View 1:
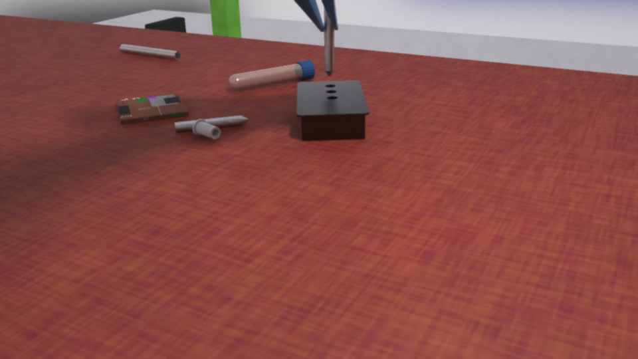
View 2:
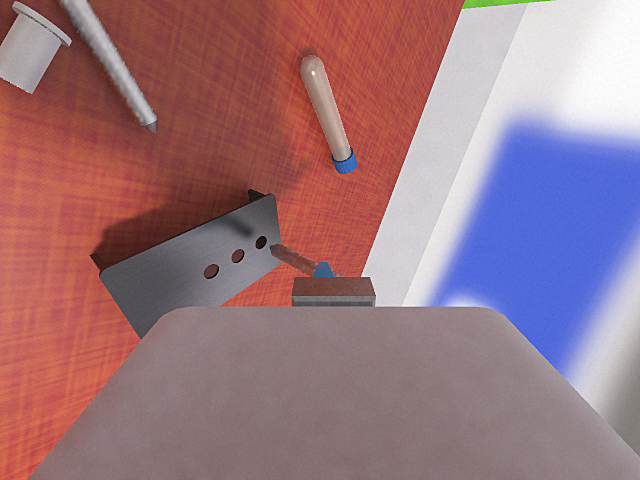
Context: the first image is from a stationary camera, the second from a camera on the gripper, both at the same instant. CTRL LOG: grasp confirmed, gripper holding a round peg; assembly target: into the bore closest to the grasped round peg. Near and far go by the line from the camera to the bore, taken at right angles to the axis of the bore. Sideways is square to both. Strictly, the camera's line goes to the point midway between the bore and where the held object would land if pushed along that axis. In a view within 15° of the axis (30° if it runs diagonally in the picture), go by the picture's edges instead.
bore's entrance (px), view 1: (330, 85)
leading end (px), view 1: (329, 75)
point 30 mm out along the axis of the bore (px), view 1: (329, 54)
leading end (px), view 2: (270, 246)
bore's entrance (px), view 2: (261, 242)
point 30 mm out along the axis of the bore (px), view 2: (291, 260)
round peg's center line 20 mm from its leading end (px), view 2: (292, 258)
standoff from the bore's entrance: 9.7 mm
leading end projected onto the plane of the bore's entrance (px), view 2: (261, 241)
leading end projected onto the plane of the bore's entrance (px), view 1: (329, 85)

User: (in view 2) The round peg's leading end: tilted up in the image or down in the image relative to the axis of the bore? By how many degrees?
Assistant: 1.2° down

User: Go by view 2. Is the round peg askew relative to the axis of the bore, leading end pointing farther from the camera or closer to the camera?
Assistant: closer

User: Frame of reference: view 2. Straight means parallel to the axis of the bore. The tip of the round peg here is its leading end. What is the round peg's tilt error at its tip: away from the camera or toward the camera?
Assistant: The tip is off by 2.3° toward the camera.

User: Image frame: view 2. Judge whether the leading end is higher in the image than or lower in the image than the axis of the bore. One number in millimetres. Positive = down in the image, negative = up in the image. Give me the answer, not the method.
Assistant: -0.7

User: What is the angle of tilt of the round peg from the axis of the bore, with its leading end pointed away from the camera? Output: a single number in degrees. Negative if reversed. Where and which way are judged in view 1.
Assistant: -2.4

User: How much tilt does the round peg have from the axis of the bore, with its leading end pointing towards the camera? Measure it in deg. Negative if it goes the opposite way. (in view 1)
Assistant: 2.4
